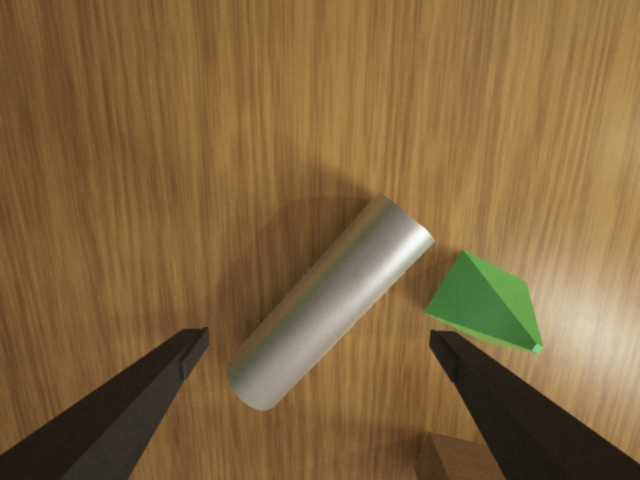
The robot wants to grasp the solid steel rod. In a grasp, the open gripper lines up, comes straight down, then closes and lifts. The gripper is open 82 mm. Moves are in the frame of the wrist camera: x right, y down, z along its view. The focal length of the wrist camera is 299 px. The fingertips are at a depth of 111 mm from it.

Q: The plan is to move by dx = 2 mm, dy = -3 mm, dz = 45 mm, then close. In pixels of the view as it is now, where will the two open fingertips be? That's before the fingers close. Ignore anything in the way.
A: [245, 302] and [402, 304]

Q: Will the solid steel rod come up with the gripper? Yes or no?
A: No

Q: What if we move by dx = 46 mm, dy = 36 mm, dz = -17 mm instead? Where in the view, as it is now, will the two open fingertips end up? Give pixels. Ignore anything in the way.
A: [335, 467] and [596, 469]

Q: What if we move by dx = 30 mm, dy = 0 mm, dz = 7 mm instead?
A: [291, 329] and [499, 331]

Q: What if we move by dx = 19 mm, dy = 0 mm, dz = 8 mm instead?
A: [265, 328] and [469, 330]
